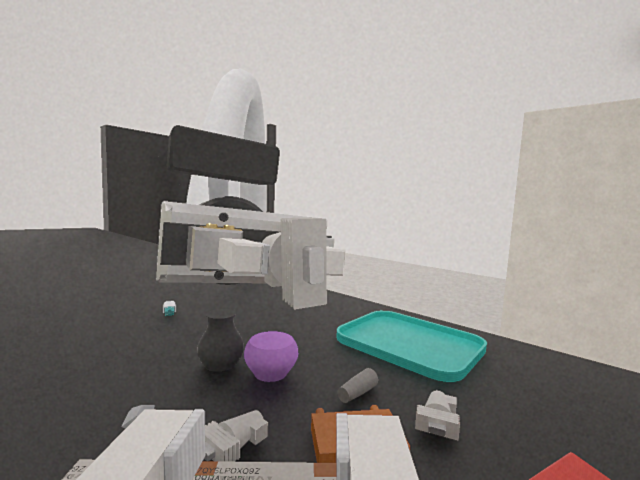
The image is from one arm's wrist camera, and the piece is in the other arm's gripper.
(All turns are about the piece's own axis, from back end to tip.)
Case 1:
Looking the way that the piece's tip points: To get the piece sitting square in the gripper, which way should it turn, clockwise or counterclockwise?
counterclockwise
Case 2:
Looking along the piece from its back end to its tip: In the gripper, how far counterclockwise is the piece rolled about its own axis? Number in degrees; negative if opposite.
-7
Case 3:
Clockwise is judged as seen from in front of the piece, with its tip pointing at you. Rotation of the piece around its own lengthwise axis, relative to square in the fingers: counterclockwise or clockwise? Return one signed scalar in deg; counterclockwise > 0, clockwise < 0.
+7
